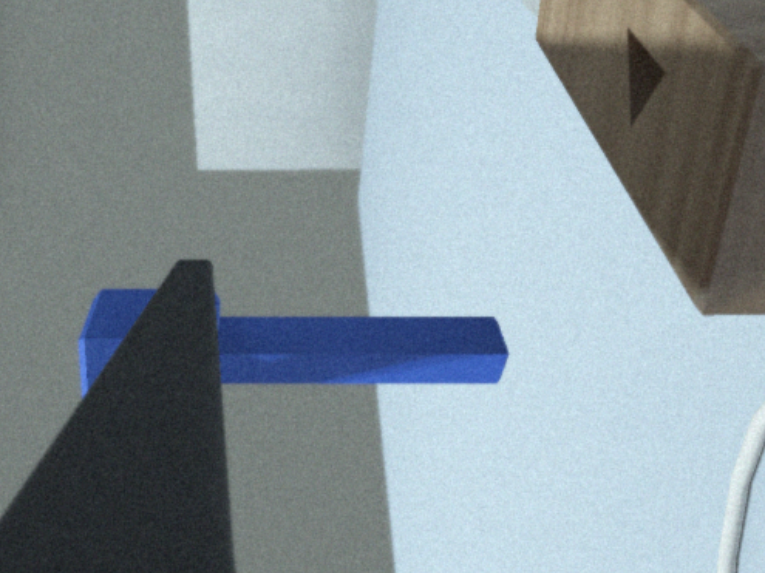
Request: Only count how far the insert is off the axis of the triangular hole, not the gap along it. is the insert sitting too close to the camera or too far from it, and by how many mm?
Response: too far from the camera, 40 mm
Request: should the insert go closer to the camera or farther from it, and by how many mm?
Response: closer to the camera, 40 mm
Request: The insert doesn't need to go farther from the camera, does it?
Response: No, it doesn't.
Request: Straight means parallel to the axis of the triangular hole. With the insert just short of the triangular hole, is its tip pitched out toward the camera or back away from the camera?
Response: Out toward the camera
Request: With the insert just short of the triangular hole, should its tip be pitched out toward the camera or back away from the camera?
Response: Back away from the camera
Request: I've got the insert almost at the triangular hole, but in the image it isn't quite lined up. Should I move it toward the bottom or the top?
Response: top
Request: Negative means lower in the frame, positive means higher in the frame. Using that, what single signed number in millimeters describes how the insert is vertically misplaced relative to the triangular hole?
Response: -29 mm
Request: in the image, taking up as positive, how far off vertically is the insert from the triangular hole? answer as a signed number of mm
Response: -29 mm
